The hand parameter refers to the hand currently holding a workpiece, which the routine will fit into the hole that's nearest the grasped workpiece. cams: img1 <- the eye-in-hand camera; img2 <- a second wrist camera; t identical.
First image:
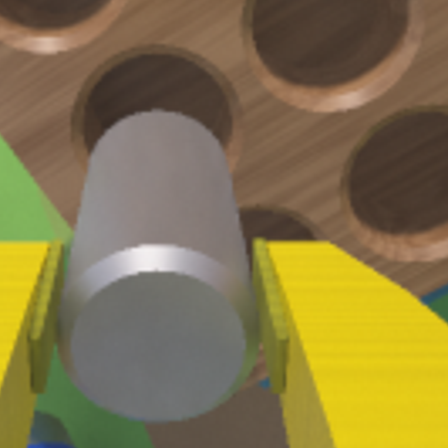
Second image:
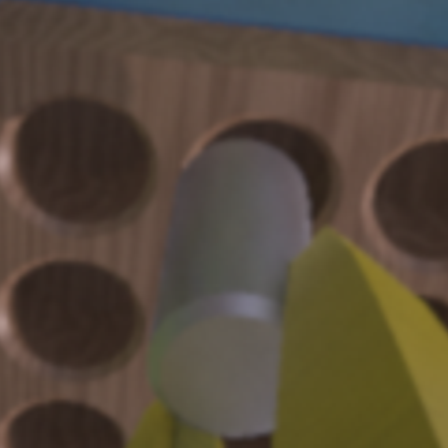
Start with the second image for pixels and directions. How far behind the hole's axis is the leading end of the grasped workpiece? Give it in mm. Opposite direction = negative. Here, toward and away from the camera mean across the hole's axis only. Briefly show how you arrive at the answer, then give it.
The second image: leading end at (240, 194), hole at (261, 187)
The first image: leading end at (158, 174), hole at (157, 131)
Let g be the gap along the axis, d the offset away from the second image's camera, and s the offset to the right in the second image
s ≈ -3.8 mm
In the second image it looks 1.3 mm out along the axis: 0.46 g + 0.89 d + 0.02 s = 1.3
In the first image it looks 7.2 mm out along the axis: 0.33 g - 0.59 d - 0.74 s = 7.2
Solving: g = 8.3 mm, d = -2.8 mm
=> -2.8

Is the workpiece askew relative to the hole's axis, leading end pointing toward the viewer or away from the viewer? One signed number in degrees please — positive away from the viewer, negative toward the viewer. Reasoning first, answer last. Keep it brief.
If it were straight, the workpiece would be seen about 28° from end-on
It's seen about 28° from end-on
Its rear end leans 28 - 28 = 0°
=> 0

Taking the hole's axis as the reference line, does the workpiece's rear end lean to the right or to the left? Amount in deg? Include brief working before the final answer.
Leading end at (240, 194)
50 mm back along its center line: (233, 369)
If it were straight, that would be at (233, 369)
The difference has a component of 0.0 px to the right
At about 7.45 px/mm, that's 0.0 / 7.45 = 0.0 mm
Its rear end leans asin(0.0 / 50) = 0° that way
=> 0 deg
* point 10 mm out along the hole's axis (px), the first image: (157, 151)
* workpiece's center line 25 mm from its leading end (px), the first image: (158, 241)
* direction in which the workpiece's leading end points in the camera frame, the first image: [0.00, -0.39, 0.92]
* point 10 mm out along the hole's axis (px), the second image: (261, 213)
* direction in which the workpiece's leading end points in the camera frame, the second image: [0.00, -0.40, 0.92]
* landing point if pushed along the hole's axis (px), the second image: (241, 173)
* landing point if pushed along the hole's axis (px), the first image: (158, 156)
